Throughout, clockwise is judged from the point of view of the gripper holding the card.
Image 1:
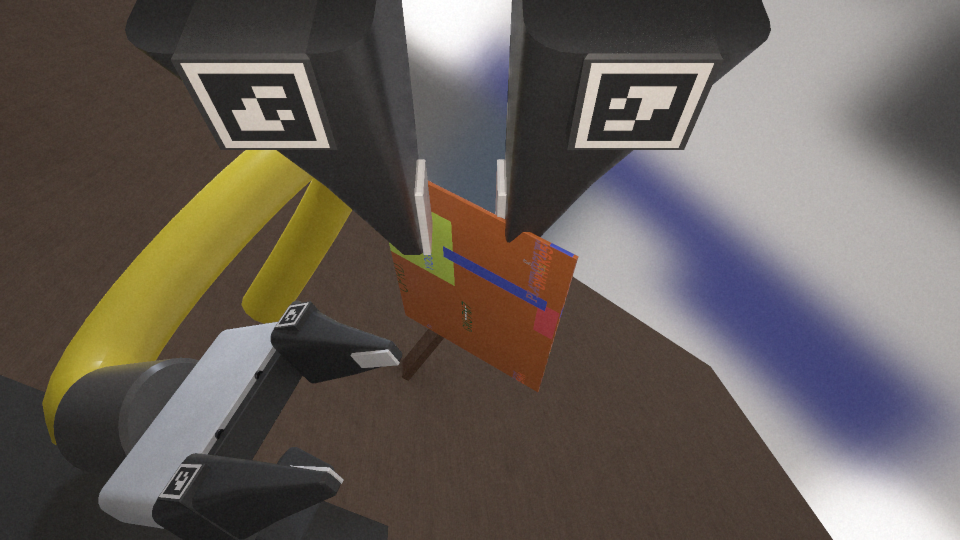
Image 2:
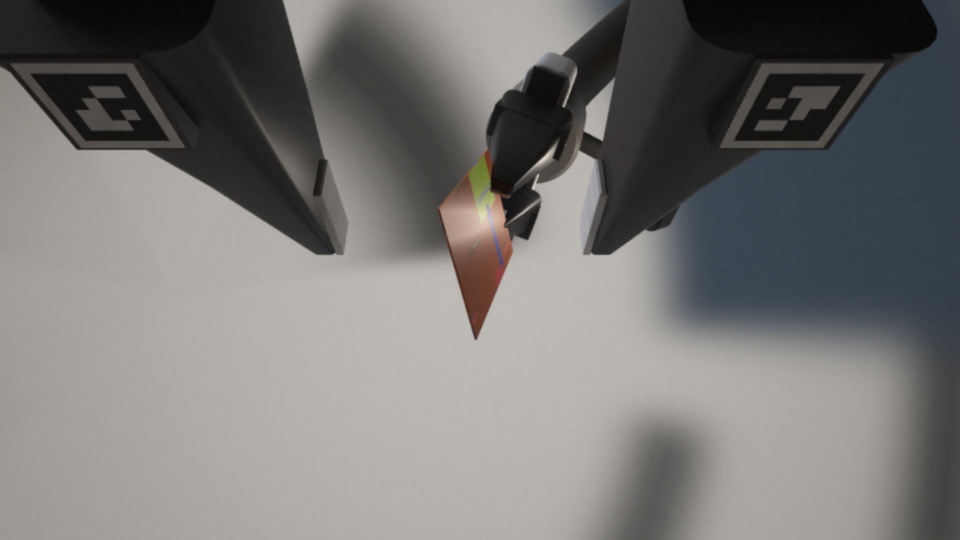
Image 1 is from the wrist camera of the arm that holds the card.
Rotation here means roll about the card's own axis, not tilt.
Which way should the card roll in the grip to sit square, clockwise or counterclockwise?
Counterclockwise
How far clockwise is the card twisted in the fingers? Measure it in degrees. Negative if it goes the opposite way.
+31.7
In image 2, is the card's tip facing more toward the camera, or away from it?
Toward
